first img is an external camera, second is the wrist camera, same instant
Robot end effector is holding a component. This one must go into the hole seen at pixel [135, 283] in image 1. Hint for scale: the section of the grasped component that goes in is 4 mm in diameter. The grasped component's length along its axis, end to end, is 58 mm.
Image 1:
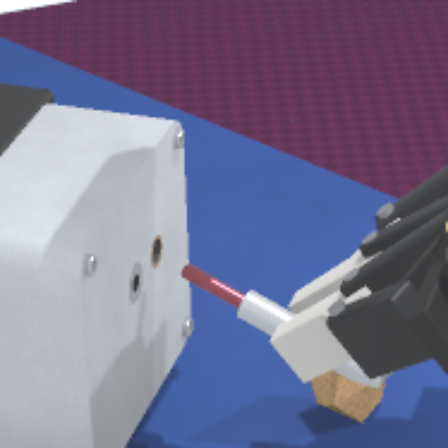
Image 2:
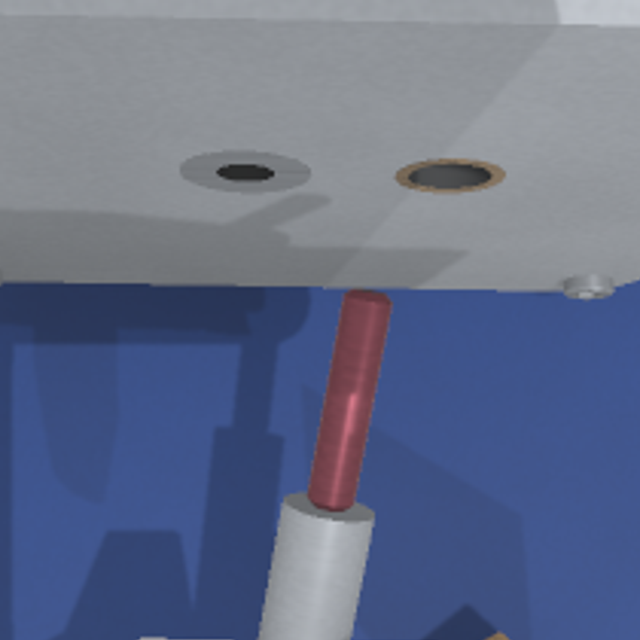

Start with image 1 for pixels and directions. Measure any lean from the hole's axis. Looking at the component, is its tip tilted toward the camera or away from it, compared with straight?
toward

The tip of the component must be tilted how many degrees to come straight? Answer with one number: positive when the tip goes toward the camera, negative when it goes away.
-2°

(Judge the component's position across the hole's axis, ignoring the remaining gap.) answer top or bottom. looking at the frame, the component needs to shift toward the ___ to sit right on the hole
bottom

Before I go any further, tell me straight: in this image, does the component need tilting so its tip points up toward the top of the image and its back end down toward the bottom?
No

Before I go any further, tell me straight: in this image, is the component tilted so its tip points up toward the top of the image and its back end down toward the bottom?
Yes

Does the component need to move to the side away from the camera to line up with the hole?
No

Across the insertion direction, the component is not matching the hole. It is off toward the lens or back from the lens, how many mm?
Back from the lens, 8.6 mm.

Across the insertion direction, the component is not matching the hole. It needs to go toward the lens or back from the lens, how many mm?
Toward the lens, 8.6 mm.
